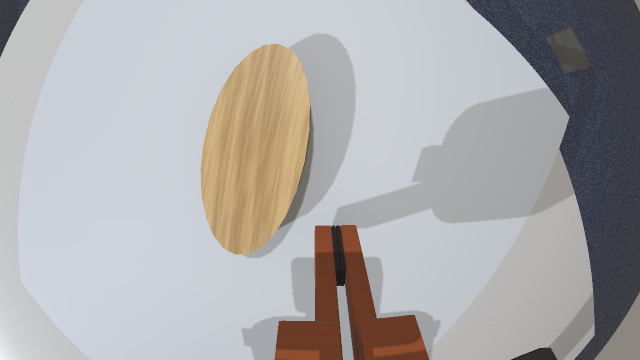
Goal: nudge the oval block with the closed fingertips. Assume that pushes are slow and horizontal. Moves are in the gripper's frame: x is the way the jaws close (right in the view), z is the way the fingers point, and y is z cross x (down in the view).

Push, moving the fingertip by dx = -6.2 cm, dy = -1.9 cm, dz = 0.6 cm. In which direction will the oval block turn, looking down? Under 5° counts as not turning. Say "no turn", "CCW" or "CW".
CW

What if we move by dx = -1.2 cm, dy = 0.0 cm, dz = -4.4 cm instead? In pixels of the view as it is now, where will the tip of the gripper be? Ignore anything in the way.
(311, 302)
